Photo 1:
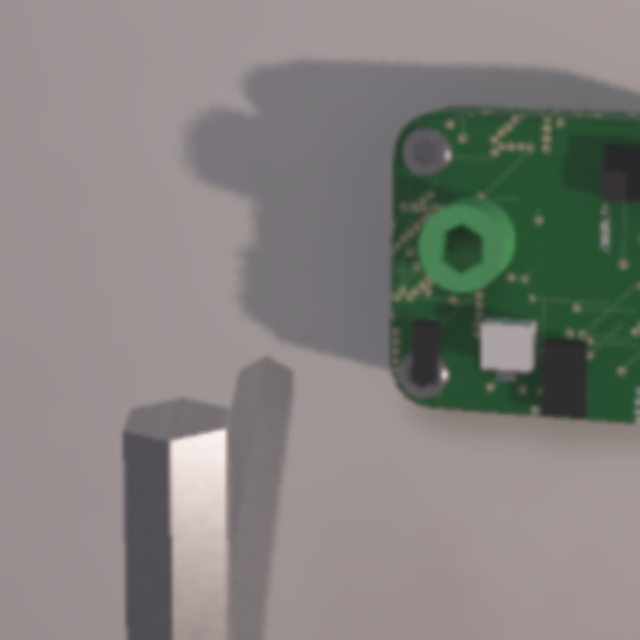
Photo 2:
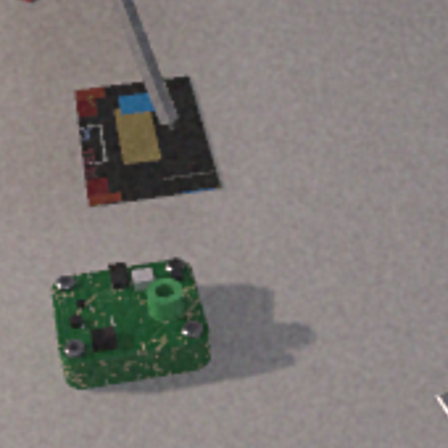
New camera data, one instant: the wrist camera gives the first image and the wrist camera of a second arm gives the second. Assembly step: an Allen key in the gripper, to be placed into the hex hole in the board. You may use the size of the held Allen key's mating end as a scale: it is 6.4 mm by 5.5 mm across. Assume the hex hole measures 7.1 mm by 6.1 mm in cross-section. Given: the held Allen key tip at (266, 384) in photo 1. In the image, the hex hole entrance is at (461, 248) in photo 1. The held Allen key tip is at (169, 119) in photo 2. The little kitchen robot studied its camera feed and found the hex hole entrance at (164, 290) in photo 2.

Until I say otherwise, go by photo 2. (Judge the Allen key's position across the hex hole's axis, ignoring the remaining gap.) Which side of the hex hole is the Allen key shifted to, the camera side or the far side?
The far side, 5 mm.
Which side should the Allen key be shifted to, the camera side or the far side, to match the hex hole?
The camera side, 5 mm.
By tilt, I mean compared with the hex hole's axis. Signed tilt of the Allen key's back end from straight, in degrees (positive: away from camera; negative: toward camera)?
+5°
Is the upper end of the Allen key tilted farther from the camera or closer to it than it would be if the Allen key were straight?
farther
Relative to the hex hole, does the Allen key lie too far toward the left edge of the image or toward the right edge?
It lies too far toward the right edge.
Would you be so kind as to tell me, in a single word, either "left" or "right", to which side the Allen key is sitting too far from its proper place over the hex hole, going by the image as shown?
right
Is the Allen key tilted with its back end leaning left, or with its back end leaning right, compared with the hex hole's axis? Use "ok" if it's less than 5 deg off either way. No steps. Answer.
Left
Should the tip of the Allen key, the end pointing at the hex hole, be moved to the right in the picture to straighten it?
No
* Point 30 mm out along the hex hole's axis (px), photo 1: (409, 288)
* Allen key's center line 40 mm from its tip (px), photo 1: (236, 564)
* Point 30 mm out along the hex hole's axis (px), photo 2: (157, 221)
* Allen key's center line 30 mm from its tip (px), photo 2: (134, 32)
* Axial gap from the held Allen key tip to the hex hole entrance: 65 mm
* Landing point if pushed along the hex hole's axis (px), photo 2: (182, 279)
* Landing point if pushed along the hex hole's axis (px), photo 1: (412, 273)
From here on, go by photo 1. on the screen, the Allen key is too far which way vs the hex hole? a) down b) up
a
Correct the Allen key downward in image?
No
